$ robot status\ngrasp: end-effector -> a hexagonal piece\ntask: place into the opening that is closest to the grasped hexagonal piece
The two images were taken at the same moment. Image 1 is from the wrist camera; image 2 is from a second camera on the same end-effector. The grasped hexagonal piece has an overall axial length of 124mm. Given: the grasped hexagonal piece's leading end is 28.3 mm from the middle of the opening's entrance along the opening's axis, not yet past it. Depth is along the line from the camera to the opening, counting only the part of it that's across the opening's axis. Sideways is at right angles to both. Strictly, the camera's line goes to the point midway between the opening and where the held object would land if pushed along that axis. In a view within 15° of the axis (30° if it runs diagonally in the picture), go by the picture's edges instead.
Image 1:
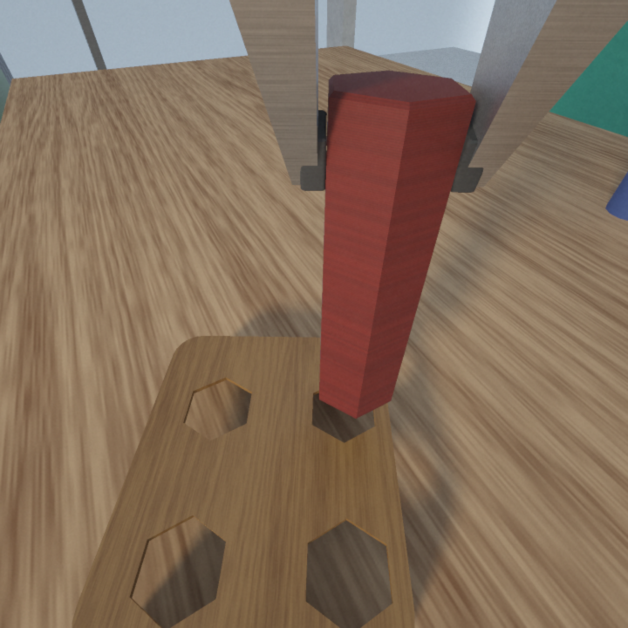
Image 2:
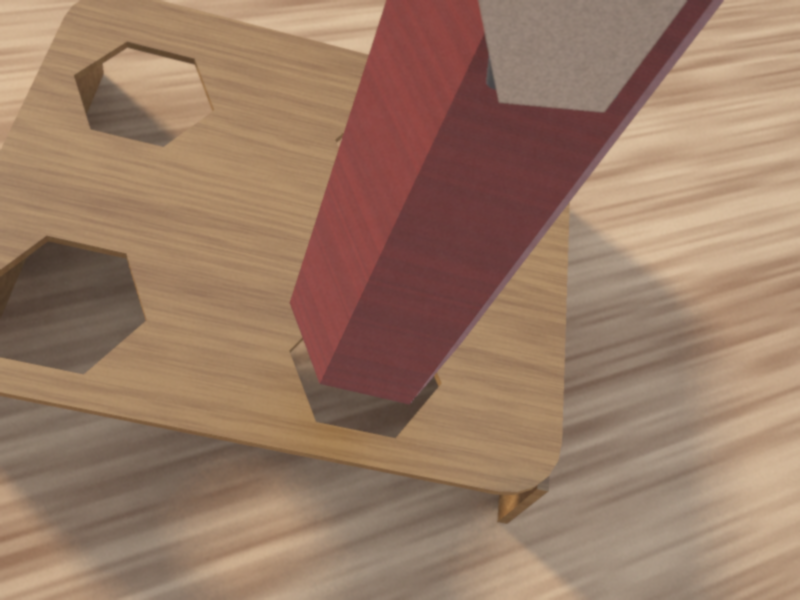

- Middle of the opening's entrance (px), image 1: x=343, y=408
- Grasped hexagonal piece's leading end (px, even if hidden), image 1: x=353, y=384
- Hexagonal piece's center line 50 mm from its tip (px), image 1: x=364, y=308
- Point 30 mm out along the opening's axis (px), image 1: x=346, y=377
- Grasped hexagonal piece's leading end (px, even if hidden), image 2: x=375, y=326
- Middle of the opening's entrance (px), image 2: x=366, y=367
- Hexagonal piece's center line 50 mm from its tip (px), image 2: x=442, y=200
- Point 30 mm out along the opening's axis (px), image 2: x=391, y=311
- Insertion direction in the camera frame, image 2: [-0.22, 0.48, 0.85]
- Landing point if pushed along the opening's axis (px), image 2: x=353, y=377
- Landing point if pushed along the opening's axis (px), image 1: x=350, y=413

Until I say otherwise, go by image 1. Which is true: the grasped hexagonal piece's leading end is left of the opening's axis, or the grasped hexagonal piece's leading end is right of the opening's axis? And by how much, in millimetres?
Right, 4.0 mm

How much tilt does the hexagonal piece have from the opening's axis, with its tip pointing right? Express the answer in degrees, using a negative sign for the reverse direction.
-1

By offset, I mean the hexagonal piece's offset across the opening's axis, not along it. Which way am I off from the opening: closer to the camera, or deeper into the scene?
Closer to the camera.

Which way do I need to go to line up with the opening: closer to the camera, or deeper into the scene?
Deeper into the scene.

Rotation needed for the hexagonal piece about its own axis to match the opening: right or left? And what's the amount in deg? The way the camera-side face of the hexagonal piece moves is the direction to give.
0°

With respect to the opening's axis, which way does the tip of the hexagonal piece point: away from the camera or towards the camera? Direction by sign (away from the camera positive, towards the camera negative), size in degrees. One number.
-2

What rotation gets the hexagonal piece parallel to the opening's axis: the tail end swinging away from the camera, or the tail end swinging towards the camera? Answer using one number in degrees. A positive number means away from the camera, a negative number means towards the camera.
-2

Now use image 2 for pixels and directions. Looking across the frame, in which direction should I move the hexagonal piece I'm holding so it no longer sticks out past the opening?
To the right.
